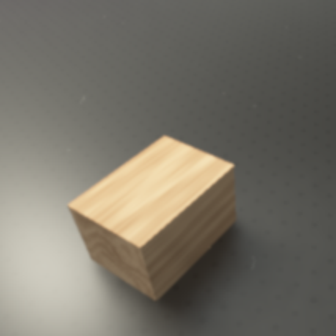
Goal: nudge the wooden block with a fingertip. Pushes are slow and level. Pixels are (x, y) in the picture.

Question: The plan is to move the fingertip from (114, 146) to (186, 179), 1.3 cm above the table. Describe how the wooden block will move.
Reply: It slides, and turns clockwise by about 25° (seen from above).
